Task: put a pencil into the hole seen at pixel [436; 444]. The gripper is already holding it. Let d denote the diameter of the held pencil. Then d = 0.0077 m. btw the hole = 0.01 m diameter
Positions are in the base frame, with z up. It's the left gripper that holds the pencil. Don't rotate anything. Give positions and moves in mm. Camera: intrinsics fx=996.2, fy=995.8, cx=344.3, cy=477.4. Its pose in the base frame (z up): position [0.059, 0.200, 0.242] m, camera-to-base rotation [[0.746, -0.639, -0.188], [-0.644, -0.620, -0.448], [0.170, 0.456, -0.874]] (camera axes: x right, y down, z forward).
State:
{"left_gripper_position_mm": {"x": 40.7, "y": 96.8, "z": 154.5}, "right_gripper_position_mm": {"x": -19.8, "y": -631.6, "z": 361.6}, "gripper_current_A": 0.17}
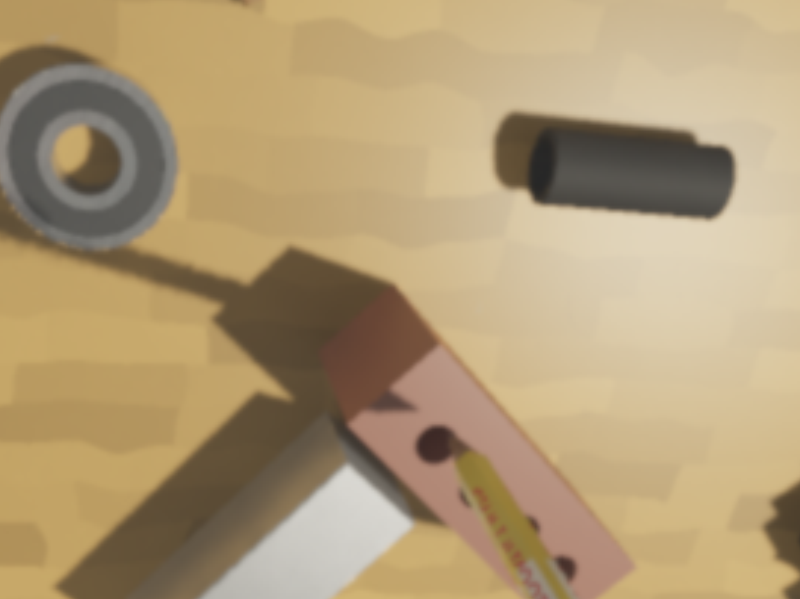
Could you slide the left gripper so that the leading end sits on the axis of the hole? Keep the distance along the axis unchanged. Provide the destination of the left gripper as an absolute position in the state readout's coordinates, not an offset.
{"x": 35.8, "y": 91.9, "z": 154.5}
